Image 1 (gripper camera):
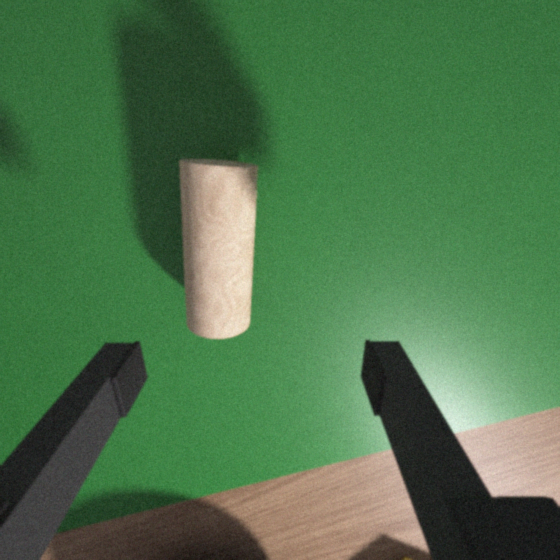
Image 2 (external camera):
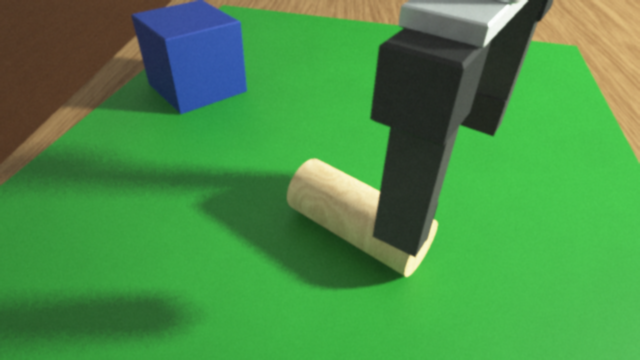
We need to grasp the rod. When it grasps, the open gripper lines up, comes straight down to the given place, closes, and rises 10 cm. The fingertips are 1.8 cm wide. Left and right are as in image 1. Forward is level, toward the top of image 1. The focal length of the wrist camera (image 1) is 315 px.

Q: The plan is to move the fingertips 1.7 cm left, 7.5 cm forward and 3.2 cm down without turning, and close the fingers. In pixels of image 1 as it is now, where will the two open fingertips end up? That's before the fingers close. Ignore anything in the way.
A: (98, 148) and (318, 148)

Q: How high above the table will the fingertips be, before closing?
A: 1.5 cm

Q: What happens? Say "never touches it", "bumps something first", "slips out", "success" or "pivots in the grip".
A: success

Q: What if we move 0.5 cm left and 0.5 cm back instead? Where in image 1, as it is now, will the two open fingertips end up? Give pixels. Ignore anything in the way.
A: (134, 369) and (348, 368)
